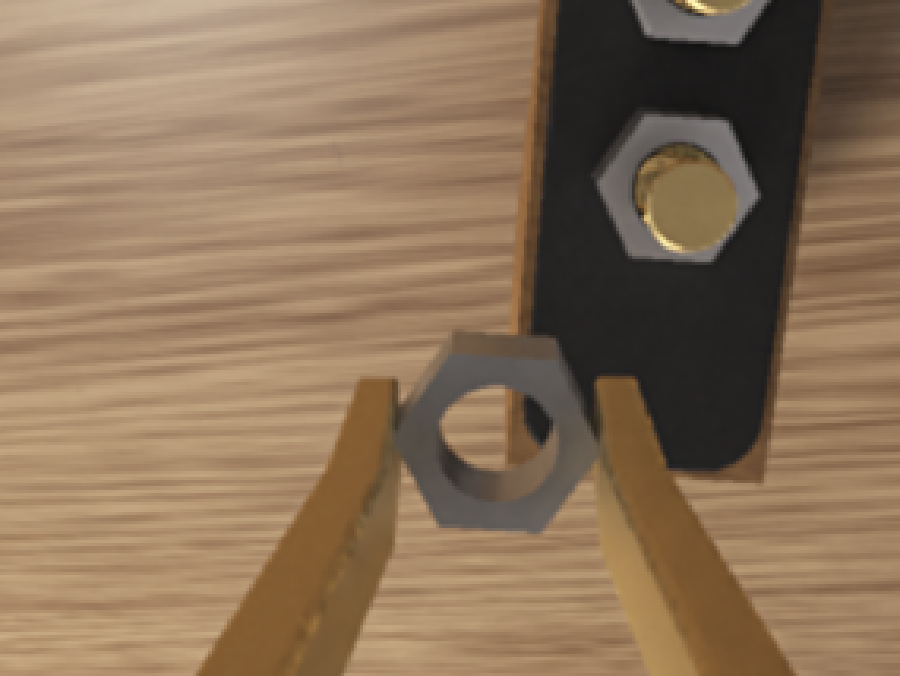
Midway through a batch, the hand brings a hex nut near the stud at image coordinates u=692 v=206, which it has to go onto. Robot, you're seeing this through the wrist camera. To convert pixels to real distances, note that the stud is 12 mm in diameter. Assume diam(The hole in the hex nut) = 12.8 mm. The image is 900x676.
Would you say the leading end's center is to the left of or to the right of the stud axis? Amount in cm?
Left, 2.5 cm
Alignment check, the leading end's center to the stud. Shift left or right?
Right
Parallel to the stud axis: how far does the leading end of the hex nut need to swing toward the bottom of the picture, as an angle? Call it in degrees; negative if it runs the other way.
0.0
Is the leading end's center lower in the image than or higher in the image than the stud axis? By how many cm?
Lower, 1.9 cm
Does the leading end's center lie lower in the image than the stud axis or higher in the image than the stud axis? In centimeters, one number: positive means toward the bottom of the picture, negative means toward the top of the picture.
1.9
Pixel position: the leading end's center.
[496, 416]
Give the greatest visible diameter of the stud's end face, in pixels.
93 px
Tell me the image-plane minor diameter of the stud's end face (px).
89 px
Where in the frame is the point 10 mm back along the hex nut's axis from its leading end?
[496, 444]
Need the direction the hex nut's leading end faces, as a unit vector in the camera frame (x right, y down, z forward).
[0.00, -0.31, 0.95]
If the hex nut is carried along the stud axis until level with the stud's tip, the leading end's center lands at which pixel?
[497, 354]
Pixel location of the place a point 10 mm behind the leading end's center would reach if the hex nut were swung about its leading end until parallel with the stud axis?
[496, 444]
